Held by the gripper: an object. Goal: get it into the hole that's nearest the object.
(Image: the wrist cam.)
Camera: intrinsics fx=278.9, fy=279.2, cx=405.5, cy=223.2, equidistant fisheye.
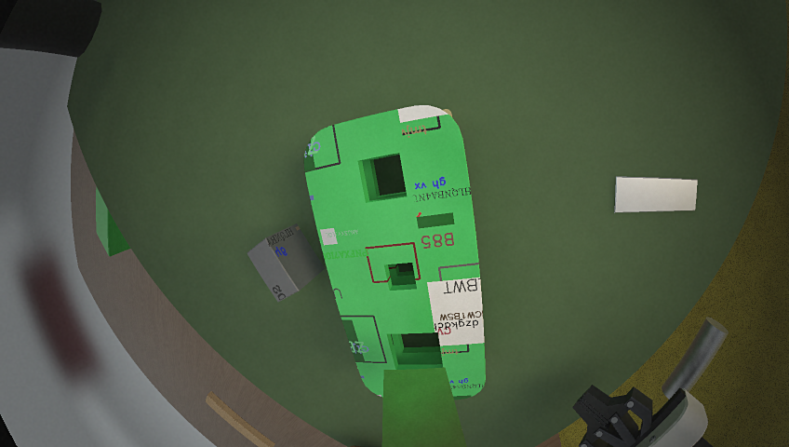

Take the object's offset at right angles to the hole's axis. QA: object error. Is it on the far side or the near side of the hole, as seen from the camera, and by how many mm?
Near side, 1 mm

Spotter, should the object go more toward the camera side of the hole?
No

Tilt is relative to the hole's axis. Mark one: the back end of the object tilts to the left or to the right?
right

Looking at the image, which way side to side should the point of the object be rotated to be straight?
Right

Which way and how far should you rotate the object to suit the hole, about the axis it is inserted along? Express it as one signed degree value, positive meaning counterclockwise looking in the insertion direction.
+10°

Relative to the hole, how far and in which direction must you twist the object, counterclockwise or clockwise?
Twist it 10° counterclockwise.

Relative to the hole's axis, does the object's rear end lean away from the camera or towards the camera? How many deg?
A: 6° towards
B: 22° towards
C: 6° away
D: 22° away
A

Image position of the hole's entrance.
(415, 353)

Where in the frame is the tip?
(414, 390)

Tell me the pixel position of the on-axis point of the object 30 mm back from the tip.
(419, 437)

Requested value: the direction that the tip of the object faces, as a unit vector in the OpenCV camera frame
[-0.05, -0.18, 0.98]

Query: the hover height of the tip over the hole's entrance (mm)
29 mm

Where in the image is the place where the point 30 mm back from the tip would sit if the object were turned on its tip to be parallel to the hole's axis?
(401, 439)

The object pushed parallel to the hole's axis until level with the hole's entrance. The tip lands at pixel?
(423, 353)

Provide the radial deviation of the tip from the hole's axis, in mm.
4 mm
